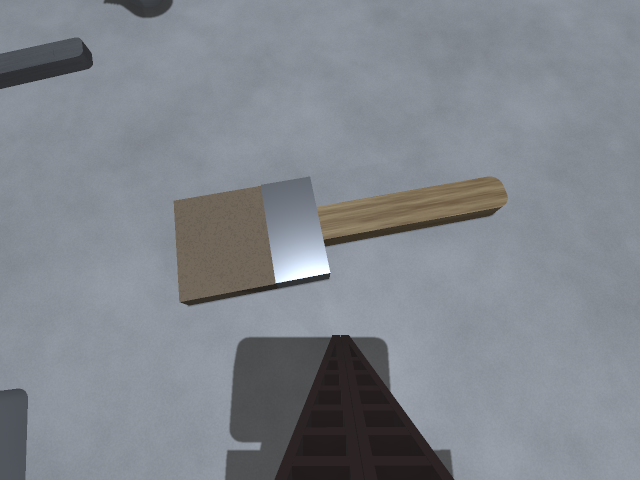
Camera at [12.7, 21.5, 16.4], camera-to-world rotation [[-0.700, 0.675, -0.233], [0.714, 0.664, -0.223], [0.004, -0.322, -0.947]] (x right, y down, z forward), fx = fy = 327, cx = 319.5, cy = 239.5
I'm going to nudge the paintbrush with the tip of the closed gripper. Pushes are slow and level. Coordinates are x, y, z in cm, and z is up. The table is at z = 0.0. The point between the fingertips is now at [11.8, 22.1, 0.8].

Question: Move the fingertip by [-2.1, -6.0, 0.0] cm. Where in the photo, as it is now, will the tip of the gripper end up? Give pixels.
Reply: [283, 229]

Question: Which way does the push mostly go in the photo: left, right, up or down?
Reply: up

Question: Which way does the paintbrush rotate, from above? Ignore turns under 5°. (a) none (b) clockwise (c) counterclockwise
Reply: b

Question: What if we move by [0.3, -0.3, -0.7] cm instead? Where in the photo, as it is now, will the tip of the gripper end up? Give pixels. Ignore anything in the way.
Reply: [330, 346]

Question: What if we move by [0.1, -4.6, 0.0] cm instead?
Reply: [270, 278]

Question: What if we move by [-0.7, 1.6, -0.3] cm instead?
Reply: [376, 361]

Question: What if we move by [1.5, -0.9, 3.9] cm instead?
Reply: [299, 359]
